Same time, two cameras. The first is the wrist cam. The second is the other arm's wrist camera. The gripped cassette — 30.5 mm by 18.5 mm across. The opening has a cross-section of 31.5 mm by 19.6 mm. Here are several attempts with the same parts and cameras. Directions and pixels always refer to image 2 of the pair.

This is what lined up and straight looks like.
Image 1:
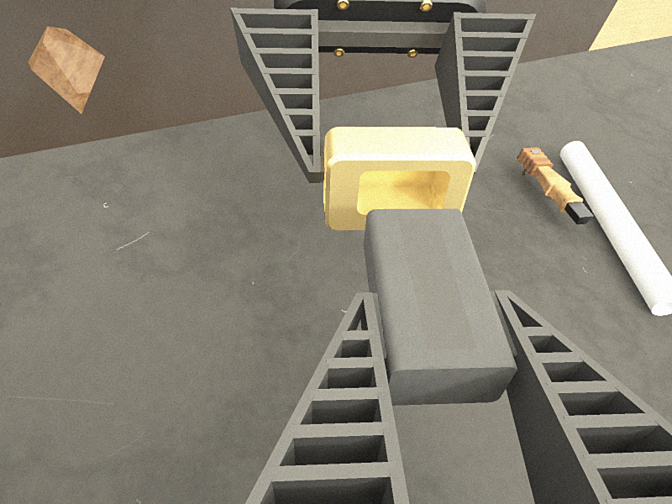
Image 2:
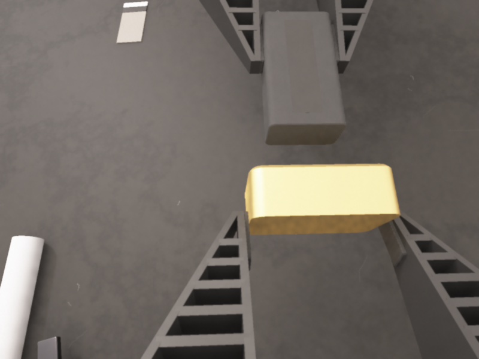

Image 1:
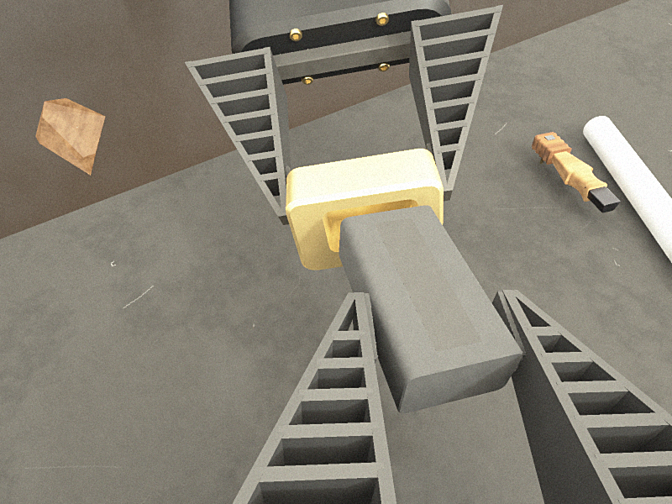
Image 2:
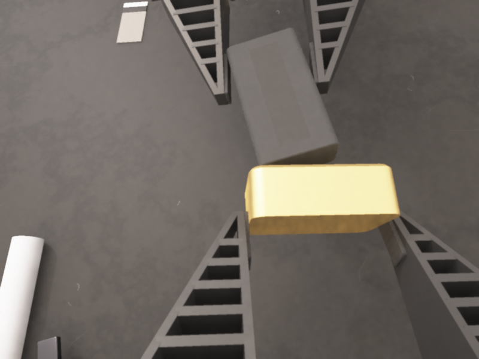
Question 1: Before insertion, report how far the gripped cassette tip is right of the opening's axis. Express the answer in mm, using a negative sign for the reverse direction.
-3.0
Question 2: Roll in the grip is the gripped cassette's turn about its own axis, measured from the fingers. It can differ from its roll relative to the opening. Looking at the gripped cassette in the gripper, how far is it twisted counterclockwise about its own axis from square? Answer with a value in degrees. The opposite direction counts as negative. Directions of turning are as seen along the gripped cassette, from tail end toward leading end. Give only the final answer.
0
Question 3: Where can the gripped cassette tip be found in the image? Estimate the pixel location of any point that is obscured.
(299, 163)
